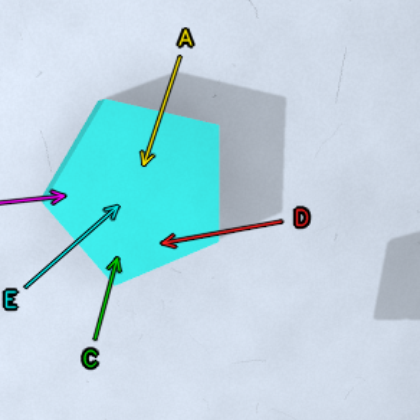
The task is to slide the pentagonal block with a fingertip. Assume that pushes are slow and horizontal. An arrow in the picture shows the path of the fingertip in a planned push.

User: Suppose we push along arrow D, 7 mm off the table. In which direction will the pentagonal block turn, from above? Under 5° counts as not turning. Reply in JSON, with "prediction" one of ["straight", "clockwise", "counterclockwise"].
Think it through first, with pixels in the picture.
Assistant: The push goes from [281, 221] to [162, 243].
In the picture, it goes mostly left.
The center of mass is at [135, 191].
The push's line passes below the center of mass.
Pushing left, below the center of mass, turns it clockwise.
Answer: {"prediction": "clockwise"}
